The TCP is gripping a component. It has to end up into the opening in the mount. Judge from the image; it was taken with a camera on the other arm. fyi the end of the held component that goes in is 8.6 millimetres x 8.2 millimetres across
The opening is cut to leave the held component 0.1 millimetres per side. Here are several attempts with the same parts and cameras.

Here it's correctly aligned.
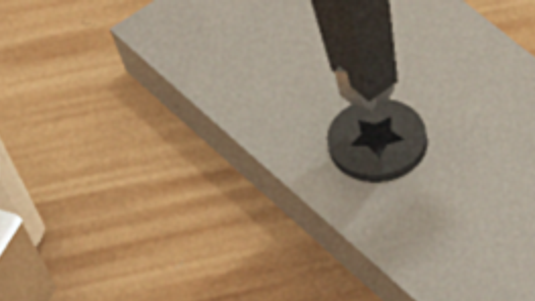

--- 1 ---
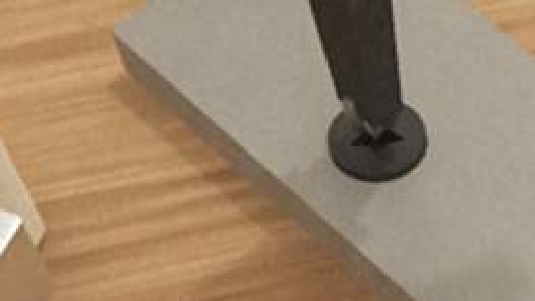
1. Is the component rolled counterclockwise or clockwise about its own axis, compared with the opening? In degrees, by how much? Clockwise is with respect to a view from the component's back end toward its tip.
0 degrees
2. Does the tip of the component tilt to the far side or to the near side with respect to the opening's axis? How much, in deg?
0 degrees
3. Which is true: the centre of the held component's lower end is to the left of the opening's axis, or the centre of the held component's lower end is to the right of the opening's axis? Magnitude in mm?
0.0 mm
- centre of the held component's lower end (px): [374, 126]
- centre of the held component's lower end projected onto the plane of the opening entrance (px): [376, 135]
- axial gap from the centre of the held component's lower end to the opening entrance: 2.2 mm

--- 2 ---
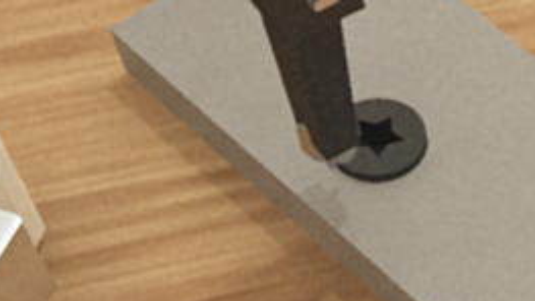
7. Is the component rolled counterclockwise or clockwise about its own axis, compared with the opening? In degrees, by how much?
clockwise, 9 degrees
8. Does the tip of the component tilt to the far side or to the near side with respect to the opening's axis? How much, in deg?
0 degrees
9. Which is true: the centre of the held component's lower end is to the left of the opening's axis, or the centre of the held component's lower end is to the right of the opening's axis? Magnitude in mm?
left, 7.4 mm
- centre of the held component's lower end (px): [333, 156]
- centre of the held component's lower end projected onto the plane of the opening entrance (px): [338, 177]
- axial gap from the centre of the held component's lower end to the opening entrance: 4.9 mm

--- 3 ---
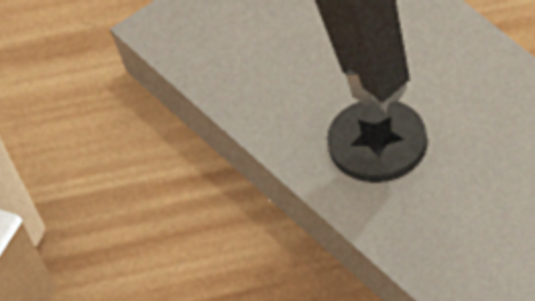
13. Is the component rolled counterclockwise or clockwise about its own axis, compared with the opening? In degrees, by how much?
counterclockwise, 2 degrees
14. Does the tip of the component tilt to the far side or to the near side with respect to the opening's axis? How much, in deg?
far side, 3 degrees
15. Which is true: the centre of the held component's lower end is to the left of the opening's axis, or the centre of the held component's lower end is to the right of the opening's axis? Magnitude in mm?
right, 2.0 mm
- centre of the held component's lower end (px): [382, 97]
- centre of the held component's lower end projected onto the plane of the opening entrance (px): [391, 145]
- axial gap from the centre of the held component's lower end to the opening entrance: 10.8 mm

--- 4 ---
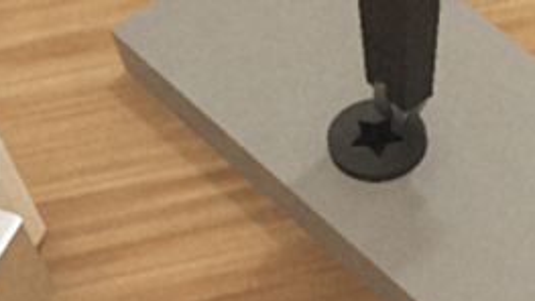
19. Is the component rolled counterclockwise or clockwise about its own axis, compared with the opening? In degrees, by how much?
counterclockwise, 3 degrees
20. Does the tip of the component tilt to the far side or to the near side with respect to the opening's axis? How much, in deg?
near side, 2 degrees
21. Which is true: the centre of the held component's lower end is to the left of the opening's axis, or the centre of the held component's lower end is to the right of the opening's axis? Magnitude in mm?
right, 4.4 mm
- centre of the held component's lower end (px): [399, 112]
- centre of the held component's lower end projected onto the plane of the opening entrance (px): [401, 119]
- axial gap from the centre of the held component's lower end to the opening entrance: 1.7 mm

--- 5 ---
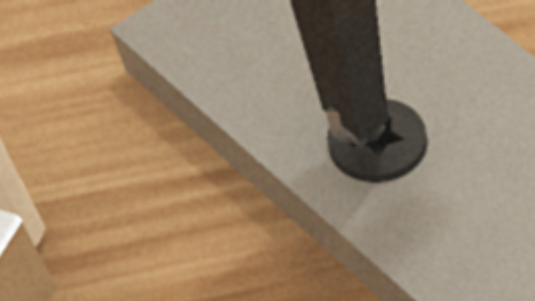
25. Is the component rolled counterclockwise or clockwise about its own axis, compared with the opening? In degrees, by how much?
counterclockwise, 1 degree
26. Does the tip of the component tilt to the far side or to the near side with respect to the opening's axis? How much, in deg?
0 degrees
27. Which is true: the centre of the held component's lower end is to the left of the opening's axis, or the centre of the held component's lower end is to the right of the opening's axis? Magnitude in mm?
left, 2.7 mm
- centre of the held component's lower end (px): [359, 137]
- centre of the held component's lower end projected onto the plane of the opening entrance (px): [362, 147]
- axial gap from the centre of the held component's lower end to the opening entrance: 2.5 mm

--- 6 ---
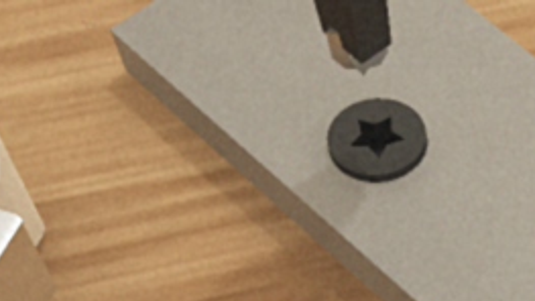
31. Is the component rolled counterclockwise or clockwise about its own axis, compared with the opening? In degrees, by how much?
0 degrees
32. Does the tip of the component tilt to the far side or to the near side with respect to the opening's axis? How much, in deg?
0 degrees
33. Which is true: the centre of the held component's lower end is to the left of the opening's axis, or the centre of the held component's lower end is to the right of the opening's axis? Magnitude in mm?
0.0 mm
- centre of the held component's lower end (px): [362, 62]
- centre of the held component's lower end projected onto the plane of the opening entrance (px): [377, 136]
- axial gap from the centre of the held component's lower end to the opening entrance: 16.3 mm
